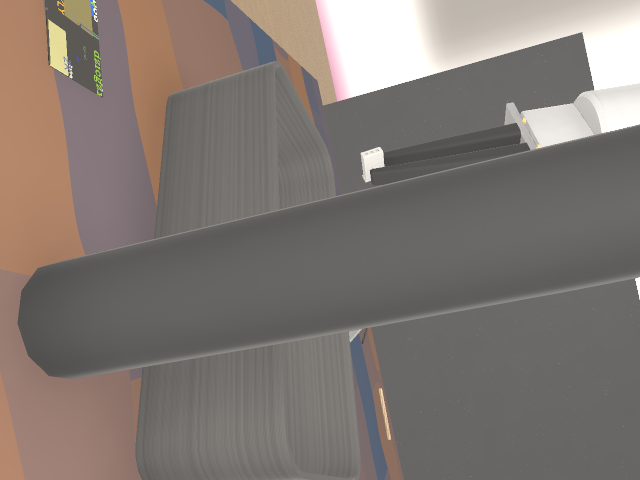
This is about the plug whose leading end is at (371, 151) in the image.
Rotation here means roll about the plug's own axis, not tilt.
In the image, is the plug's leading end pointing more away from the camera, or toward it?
toward
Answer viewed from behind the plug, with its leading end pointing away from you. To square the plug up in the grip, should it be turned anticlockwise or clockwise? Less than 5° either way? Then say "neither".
anticlockwise
